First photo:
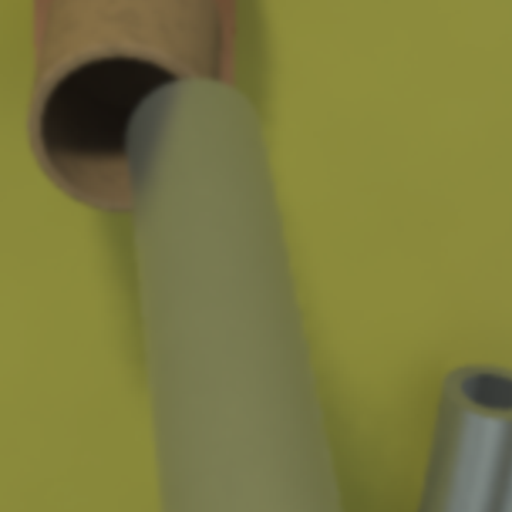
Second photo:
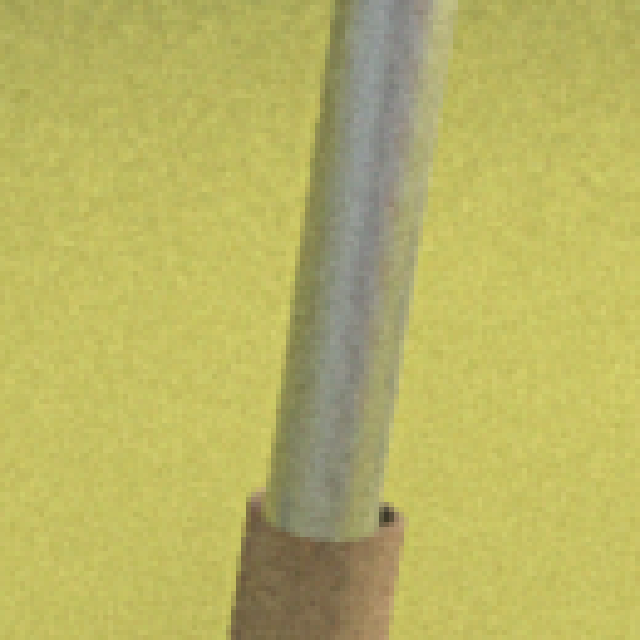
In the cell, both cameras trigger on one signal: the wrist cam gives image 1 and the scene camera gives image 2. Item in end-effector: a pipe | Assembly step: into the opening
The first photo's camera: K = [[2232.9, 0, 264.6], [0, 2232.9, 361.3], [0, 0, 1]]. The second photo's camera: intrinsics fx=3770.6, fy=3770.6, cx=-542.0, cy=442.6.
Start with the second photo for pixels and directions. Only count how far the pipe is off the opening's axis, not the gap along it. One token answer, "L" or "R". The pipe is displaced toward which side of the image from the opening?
L

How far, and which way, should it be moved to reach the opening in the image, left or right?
1 mm right

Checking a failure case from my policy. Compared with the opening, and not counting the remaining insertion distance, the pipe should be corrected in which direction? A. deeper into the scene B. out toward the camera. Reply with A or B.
A

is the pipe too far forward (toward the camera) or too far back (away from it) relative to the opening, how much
too far forward, 8 mm

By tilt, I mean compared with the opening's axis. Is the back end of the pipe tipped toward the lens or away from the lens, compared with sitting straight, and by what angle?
Toward the lens, 6°

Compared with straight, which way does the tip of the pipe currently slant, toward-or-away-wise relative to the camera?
Away from the camera
